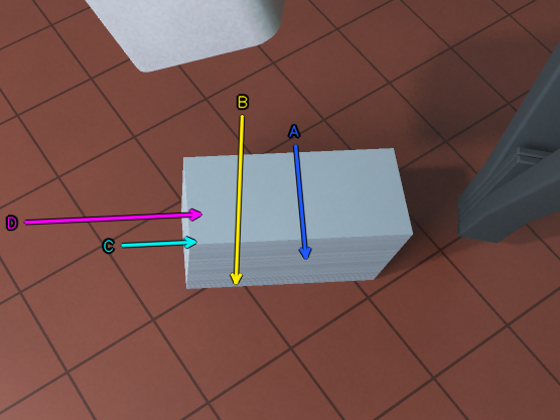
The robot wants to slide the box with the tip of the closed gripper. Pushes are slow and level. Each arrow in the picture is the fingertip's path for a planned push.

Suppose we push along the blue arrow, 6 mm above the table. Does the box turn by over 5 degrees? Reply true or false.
true
